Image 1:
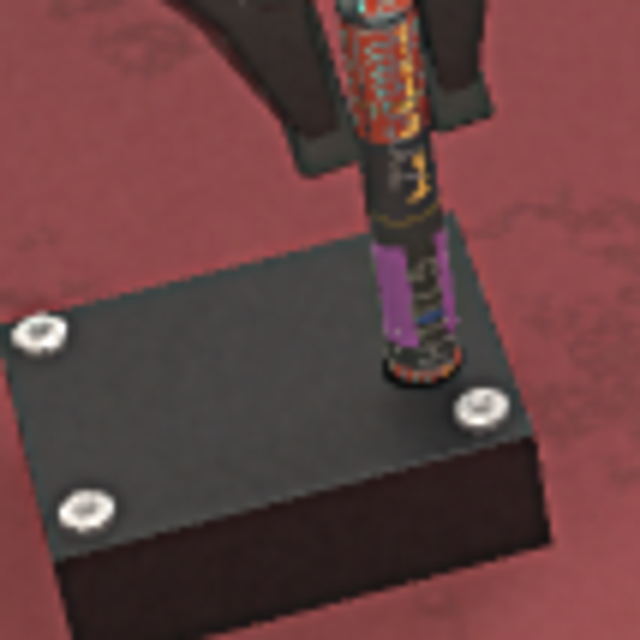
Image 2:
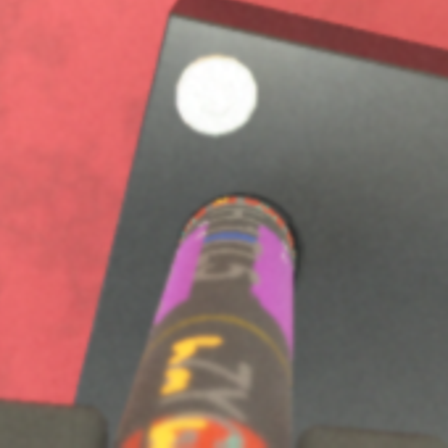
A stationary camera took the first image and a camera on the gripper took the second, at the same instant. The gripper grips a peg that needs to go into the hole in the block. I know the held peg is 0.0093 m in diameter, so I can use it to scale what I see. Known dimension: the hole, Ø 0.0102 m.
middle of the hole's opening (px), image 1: [421, 361]
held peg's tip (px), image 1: [424, 356]
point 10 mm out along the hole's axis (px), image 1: [411, 303]
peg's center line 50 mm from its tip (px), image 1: [382, 58]
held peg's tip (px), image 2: [236, 256]
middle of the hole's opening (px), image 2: [239, 259]
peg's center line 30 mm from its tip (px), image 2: [208, 419]
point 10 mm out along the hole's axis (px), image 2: [236, 303]
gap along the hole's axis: 1 mm
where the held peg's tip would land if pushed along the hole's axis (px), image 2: [236, 251]
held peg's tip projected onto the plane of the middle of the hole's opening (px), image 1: [425, 363]
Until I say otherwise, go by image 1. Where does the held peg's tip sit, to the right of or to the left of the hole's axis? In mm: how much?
0 mm
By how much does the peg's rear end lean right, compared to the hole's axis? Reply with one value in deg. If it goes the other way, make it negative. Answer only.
2
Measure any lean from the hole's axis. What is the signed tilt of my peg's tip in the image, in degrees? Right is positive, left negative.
-2°
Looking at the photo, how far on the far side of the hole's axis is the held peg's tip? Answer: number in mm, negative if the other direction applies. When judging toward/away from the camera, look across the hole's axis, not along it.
-1
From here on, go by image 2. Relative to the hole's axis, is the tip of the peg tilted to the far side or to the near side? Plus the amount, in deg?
far side, 1°
